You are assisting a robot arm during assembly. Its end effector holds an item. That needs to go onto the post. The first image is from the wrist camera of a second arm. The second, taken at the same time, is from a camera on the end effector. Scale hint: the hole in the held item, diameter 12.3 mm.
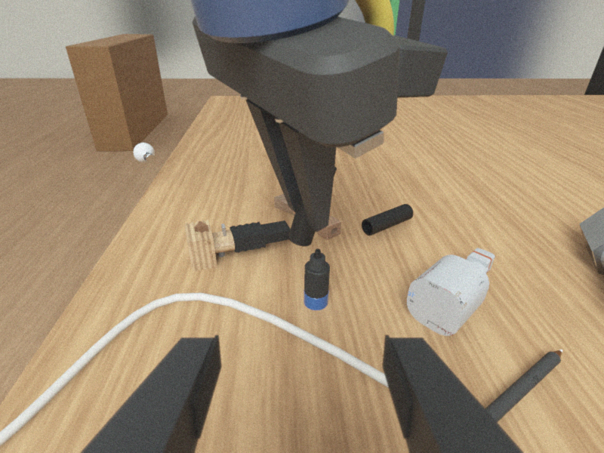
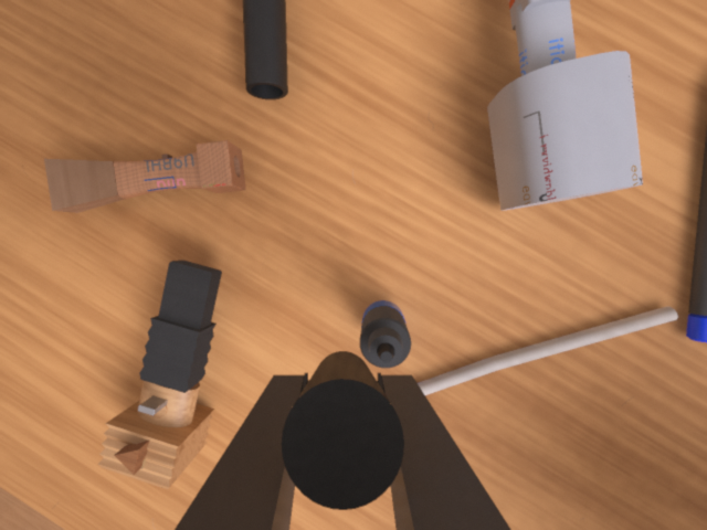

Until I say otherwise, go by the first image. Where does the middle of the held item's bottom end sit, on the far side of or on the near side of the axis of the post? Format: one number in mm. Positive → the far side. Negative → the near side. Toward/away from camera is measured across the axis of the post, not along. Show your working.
The first image: leading end at [299, 239], post at [318, 250]
The second image: leading end at [342, 379], post at [386, 357]
Let g be the gap along the axis, d the offset away from the first image's camera, and s the offset to the right in the first image
s ≈ -12.0 mm
In the first image it looks 6.2 mm out along the axis: 0.82 g + 0.58 d + 0.02 s = 6.2
In the second image it looks 5.5 mm out along the axis: 0.33 g - 0.62 d - 0.71 s = 5.5
Solving: g = 3.2 mm, d = 6.6 mm
So: 6.6

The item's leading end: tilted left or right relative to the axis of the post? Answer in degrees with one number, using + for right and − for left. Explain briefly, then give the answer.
Leading end at [299, 239]
10 mm back along its center line: [304, 226]
If it were straight, that would be at [299, 226]
The difference has a component of 4.0 px right
At about 1.55 px/mm, that's 4.0 / 1.55 = 2.6 mm
Its rear end leans asin(2.6 / 10) = 15° that way, so its leading end points left
So: -15

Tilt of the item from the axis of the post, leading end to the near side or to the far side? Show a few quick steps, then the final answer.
Leading end at [299, 239]
10 mm back along its center line: [304, 226]
If it were straight, that would be at [299, 226]
The difference has a component of 0.6 px to the far side
At about 0.82 px/mm, that's 0.6 / 0.82 = 0.7 mm
Its rear end leans asin(0.7 / 10) = 4° that way, so its leading end points to the near side
So: Near side

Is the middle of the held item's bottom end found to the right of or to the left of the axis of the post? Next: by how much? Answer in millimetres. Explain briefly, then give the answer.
Leading end at [299, 239], post at [318, 250]
Gap along the axis ≈ 3.2 mm
Pushed straight on, it lands at [299, 243]
Its miss has a component of 18.3 px left
Scale that way ≈ 1.53 px/mm
Offset = 18.3 / 1.53 = 12.0 mm
So: Left, 12.0 mm
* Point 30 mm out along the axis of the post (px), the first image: [319, 209]
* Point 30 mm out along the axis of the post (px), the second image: [390, 408]
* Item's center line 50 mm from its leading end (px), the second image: [342, 435]
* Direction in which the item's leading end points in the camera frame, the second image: [0.00, 0.16, 0.99]
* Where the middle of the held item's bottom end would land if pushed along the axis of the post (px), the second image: [343, 375]

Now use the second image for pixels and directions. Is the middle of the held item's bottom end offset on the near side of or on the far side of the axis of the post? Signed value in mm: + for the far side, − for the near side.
6.8

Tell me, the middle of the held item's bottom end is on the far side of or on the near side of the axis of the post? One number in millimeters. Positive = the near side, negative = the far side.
-6.8
